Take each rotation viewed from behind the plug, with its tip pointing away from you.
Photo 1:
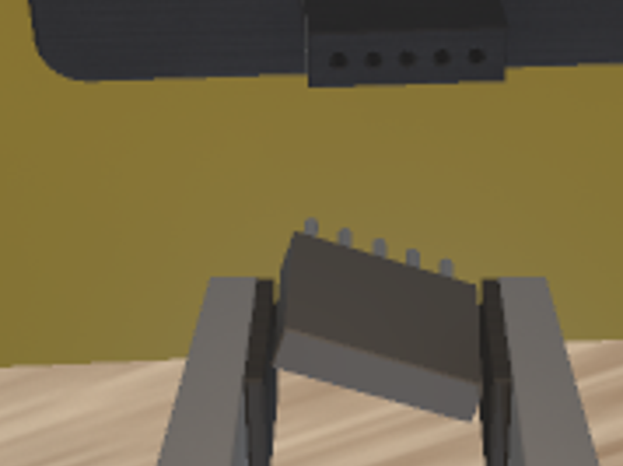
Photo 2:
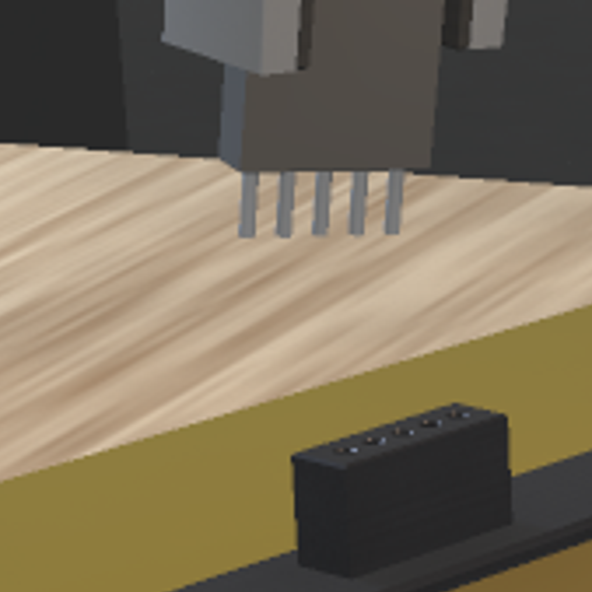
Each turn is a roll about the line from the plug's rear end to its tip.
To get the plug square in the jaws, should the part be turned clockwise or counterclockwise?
counterclockwise
